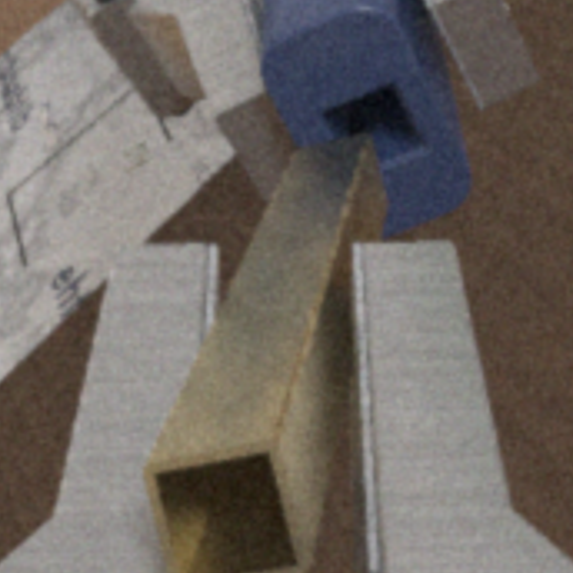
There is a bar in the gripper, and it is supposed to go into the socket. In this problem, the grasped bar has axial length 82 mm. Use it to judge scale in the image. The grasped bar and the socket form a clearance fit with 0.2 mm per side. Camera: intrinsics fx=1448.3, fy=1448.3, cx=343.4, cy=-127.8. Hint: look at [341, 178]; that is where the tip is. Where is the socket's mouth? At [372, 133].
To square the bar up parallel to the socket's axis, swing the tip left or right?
Left
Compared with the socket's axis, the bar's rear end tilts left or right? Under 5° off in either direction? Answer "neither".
Left
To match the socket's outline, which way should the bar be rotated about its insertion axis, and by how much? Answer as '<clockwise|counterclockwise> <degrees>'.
counterclockwise 10
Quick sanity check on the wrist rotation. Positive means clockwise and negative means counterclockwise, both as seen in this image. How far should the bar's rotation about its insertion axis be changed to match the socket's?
-10°
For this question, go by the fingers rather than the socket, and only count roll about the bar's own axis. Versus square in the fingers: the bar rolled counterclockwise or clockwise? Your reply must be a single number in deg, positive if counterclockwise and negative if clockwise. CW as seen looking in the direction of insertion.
14
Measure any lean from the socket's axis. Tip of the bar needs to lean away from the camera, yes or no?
No
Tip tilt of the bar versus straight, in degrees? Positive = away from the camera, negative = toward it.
+16°
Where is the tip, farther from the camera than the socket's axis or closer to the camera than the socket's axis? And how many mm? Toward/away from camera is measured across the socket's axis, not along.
1.8 mm closer
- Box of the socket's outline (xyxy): [321, 87, 422, 177]
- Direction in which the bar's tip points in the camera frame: [0.10, -0.08, 0.99]
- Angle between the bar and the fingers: 29°
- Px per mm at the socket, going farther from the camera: 6.5
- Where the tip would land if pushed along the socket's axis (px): [338, 124]
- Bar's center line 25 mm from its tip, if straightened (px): [349, 302]
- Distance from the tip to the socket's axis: 4.9 mm
